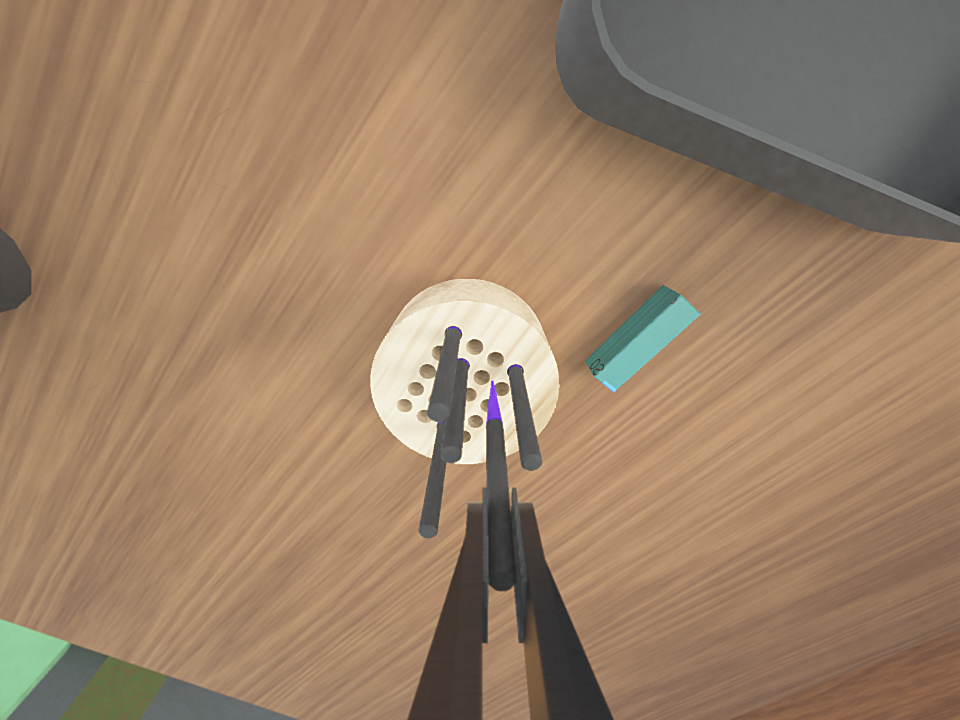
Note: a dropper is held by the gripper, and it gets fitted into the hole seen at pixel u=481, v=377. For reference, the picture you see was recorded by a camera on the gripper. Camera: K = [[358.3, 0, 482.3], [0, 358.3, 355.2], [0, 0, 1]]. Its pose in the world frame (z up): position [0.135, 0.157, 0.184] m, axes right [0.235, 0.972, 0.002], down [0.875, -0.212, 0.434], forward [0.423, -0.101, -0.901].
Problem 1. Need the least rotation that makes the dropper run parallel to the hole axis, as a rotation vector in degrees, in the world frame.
[0, 0, 0]

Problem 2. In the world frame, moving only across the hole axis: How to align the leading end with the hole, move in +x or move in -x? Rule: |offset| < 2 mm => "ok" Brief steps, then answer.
Move right ≈ -5.3 mm, along [0.21, 0.98, 0.00]
Move away from the camera ≈ -1.8 mm, along [0.98, -0.21, 0.00]
x: -5.3 × 0.21 + -1.8 × 0.98 = -2.9 mm
=> -x

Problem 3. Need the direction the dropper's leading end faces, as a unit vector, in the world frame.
[0.00, 0.00, -1.00]

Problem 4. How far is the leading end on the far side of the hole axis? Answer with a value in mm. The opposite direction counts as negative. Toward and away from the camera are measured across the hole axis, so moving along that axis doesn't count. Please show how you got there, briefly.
Leading end at (492, 381), hole at (481, 377)
Gap along the axis ≈ 1.2 mm
Pushed straight in, it lands at (492, 380)
Its miss has a component of 3.1 px away from the camera
Scale that way ≈ 1.74 px/mm
Offset = 3.1 / 1.74 = 1.8 mm
=> 1.8

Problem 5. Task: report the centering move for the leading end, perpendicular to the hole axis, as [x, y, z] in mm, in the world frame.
[-2.9, -4.8, 0.0]

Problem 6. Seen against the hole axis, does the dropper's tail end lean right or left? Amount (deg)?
0 deg
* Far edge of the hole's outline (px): (481, 384)
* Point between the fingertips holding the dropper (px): (498, 515)
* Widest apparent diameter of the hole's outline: 17 px
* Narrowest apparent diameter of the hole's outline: 15 px
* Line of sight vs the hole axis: 29 deg
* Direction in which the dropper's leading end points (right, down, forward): [0.00, -0.43, 0.90]
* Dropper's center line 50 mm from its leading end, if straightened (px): (495, 448)
